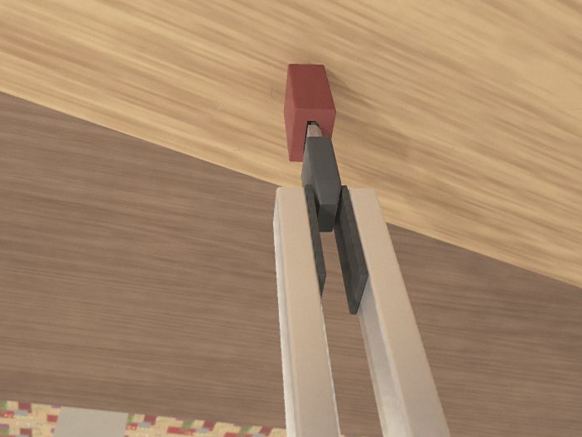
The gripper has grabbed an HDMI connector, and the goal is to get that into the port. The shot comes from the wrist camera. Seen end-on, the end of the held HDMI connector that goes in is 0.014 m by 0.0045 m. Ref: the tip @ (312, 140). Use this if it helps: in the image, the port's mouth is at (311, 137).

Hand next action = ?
It's lined up and straight, so push it straight in.

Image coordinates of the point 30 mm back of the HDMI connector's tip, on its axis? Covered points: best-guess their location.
(323, 203)

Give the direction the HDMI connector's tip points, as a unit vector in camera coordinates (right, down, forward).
[-0.01, -0.61, 0.79]

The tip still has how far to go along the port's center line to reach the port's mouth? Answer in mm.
1.9 mm

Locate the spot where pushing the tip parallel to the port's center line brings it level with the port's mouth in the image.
(311, 137)

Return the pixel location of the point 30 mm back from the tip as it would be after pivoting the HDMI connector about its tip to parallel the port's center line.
(323, 203)

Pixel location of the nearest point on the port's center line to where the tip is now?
(312, 140)

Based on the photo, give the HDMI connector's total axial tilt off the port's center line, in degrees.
0°
